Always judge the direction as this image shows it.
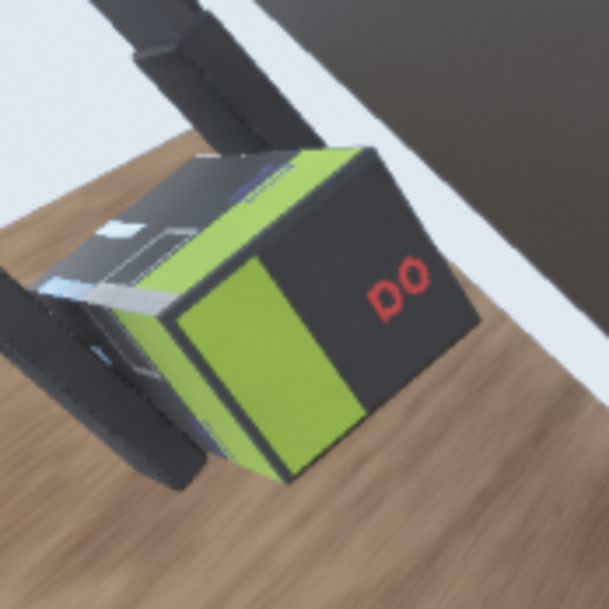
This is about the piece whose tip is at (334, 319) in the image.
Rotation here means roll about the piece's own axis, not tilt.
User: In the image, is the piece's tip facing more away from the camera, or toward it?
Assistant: Toward
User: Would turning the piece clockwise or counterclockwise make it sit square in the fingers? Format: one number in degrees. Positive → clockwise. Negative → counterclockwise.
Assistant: -10
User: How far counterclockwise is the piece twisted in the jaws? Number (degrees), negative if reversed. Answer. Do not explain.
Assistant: -10
